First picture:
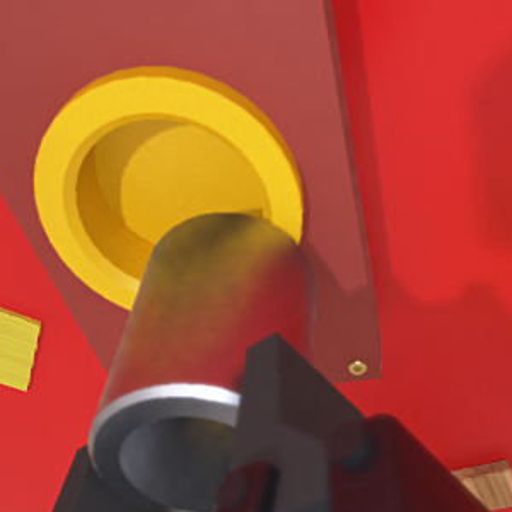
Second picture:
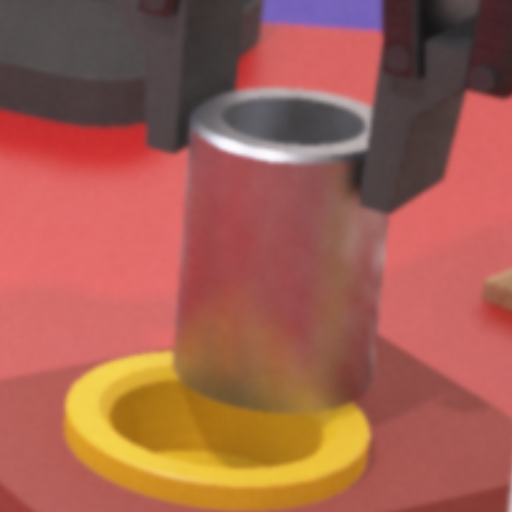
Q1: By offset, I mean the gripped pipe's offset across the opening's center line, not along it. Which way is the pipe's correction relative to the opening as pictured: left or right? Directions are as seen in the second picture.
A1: Left
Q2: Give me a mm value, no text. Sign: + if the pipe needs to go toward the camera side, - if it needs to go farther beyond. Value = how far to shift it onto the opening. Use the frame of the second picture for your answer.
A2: 17.3
